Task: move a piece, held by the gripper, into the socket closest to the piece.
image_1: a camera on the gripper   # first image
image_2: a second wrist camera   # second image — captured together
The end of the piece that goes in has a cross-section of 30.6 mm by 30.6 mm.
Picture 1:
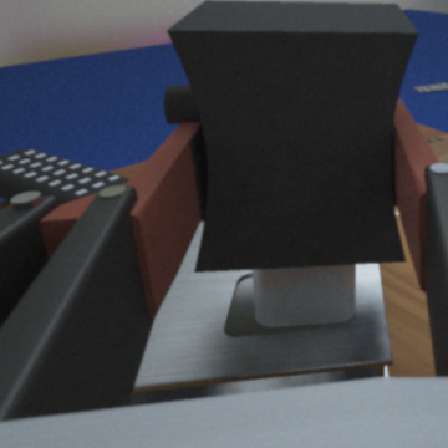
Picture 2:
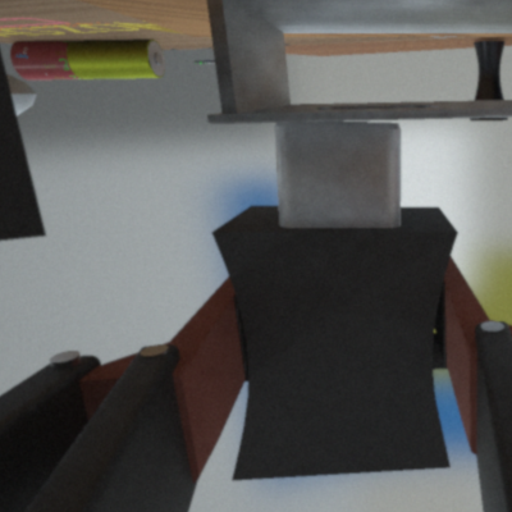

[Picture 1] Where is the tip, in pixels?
x=307, y=291

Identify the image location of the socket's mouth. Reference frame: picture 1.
x=279, y=298

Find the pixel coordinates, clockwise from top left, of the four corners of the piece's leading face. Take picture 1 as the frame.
x=266, y=266, x=349, y=261, x=353, y=321, x=256, y=327

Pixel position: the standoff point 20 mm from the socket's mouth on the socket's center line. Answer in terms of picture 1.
x=274, y=246

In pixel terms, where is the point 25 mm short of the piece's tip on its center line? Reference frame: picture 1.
x=305, y=227

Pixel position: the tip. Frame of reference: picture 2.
x=341, y=121

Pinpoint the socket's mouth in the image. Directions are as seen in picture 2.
x=375, y=114

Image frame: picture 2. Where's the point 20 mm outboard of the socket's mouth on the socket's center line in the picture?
x=379, y=189

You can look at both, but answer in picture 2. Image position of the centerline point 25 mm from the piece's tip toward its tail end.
x=343, y=214

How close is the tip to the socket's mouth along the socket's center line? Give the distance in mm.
1.5 mm

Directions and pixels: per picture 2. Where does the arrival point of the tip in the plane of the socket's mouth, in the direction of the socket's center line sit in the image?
x=341, y=115

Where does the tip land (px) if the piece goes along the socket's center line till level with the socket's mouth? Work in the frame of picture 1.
x=307, y=295

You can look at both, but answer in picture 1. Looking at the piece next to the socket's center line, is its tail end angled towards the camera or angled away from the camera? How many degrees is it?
3 deg towards

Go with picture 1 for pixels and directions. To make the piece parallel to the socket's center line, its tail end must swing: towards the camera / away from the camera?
away

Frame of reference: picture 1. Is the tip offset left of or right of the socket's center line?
right

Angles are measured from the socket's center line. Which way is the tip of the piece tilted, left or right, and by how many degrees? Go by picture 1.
Left, 2 degrees

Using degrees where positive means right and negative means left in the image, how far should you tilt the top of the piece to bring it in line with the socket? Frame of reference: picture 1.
-2°

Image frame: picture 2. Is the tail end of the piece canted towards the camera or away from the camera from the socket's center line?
towards

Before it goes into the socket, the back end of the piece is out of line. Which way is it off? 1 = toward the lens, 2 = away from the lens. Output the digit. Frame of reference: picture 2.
1

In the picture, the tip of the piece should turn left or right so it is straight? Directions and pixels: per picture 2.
left

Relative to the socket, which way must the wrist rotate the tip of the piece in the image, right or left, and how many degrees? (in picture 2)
Left, 3 degrees
